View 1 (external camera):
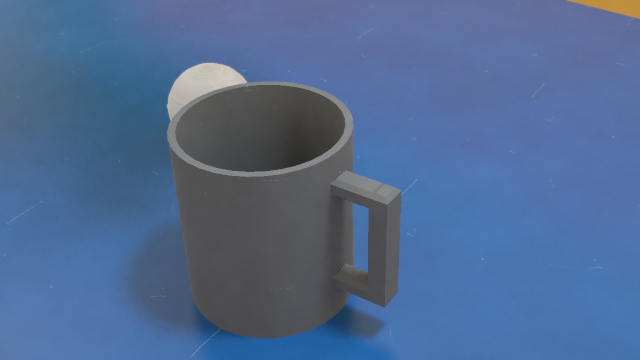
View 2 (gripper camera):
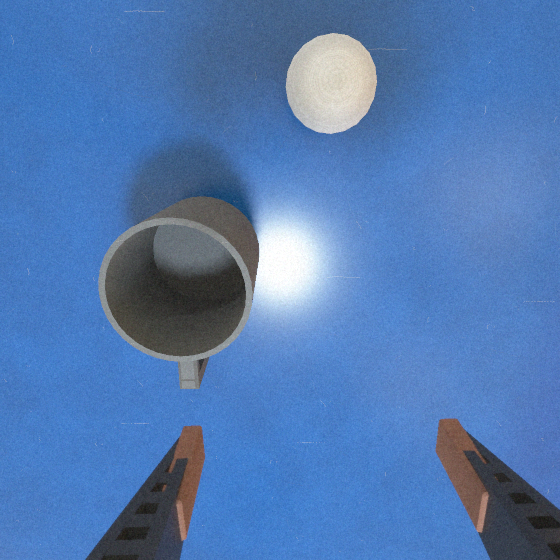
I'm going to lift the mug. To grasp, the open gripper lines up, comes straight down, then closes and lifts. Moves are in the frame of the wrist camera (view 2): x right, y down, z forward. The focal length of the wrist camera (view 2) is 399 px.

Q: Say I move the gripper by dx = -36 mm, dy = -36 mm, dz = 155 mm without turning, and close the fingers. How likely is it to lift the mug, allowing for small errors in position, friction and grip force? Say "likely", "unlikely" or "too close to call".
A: likely

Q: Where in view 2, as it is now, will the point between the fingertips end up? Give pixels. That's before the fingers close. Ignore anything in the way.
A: [243, 294]

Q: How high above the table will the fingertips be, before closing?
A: 41 mm

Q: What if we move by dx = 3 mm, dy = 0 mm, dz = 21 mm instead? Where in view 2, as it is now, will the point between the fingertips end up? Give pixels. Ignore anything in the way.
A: [322, 414]
